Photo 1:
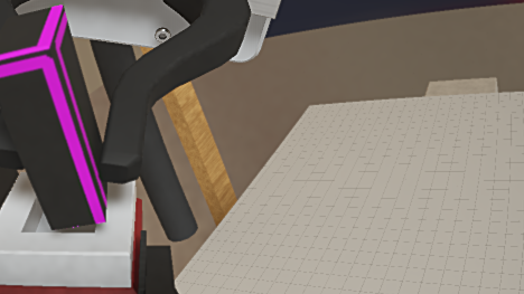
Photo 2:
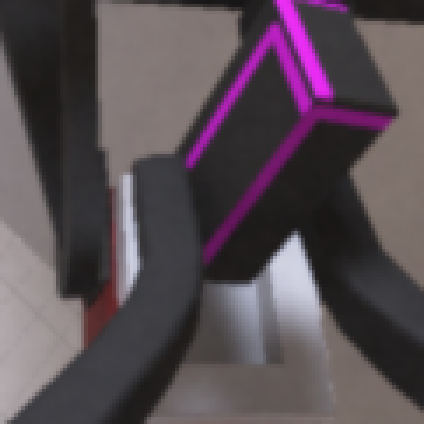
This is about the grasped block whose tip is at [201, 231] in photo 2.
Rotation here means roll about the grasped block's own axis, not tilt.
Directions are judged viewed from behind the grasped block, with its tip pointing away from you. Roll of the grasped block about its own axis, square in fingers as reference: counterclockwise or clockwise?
counterclockwise
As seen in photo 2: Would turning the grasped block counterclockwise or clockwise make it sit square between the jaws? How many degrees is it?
5° clockwise
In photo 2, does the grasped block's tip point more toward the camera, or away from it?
away
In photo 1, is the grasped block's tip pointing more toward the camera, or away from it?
away
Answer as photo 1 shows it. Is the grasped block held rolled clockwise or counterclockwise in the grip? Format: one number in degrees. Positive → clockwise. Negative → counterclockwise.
-5
